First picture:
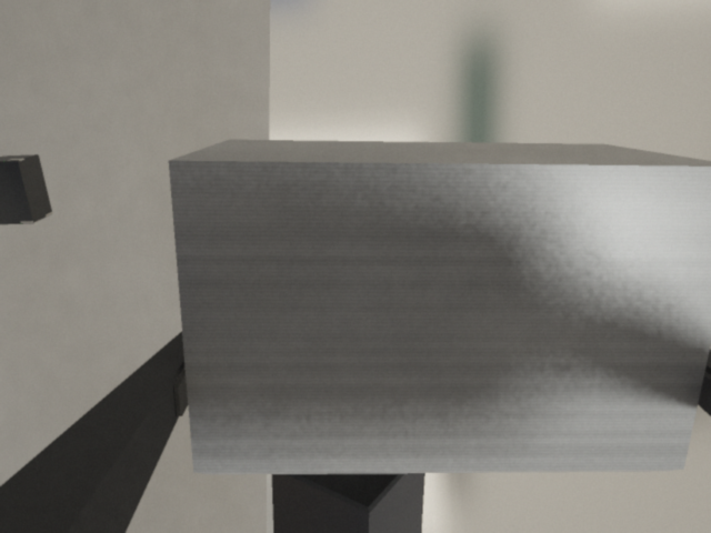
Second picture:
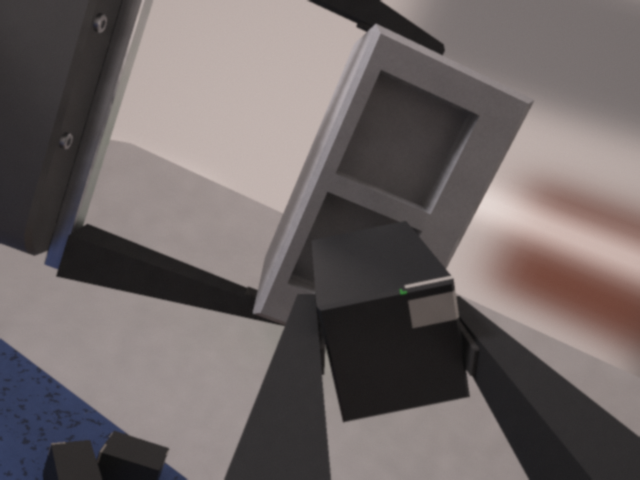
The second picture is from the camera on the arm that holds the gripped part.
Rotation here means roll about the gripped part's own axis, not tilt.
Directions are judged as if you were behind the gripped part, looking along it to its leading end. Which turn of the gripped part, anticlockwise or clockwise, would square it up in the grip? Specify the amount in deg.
13° clockwise
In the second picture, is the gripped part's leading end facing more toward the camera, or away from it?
Away
